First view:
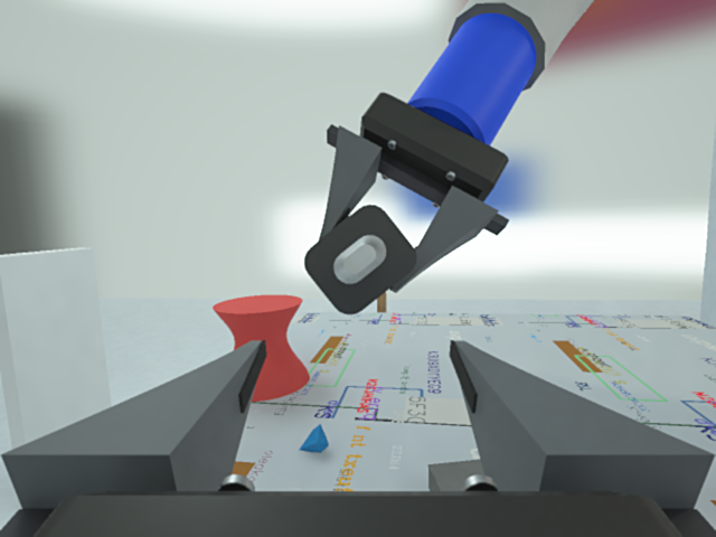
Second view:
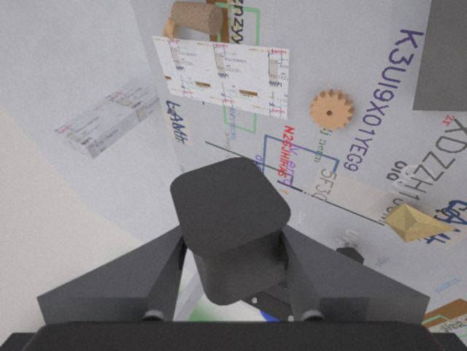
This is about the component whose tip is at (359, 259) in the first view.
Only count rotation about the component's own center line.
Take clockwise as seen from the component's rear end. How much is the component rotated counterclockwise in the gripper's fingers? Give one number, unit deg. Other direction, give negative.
21.1
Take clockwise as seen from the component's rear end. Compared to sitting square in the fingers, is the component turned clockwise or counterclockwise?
Counterclockwise
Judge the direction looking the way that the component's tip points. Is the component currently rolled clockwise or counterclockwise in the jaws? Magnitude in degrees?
21.1° counterclockwise
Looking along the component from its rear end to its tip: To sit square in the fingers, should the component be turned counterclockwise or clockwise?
Clockwise
